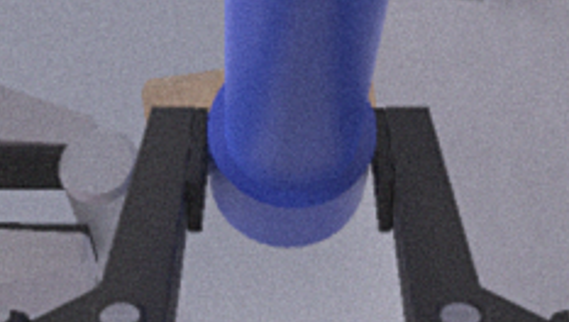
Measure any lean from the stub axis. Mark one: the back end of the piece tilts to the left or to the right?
right
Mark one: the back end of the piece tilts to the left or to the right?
right
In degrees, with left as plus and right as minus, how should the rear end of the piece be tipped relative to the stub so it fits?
+2°
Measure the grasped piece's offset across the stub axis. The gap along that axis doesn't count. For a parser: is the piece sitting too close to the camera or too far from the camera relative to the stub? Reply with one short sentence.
It is too close to the camera.
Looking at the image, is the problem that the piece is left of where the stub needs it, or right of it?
It's right of it.
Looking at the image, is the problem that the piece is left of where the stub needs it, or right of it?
It's right of it.
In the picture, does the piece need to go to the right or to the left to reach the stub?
It needs to go to the left.
